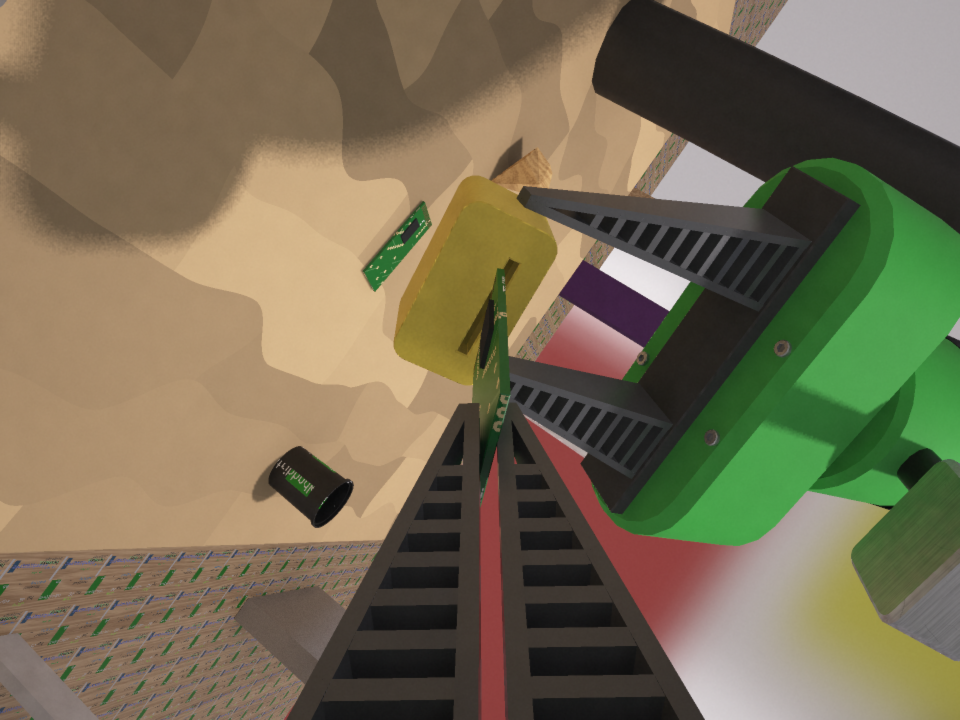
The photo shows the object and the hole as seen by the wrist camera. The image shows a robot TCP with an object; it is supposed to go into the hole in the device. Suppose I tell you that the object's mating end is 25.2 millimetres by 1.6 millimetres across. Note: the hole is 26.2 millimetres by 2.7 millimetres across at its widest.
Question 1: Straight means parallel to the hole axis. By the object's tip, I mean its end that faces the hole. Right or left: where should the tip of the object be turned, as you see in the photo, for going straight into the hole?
left
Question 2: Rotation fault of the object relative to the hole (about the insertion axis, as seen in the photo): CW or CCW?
CCW
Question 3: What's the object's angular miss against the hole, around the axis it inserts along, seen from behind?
16 degrees counterclockwise
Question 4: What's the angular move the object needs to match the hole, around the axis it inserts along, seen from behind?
16 degrees clockwise
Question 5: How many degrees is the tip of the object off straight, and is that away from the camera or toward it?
2°, away from the camera
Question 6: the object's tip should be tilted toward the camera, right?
yes
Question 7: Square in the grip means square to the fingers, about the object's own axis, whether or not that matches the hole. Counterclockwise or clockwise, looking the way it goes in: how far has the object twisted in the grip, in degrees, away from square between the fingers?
clockwise, 13 degrees
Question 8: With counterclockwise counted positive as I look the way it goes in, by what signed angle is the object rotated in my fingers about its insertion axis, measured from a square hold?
-13°
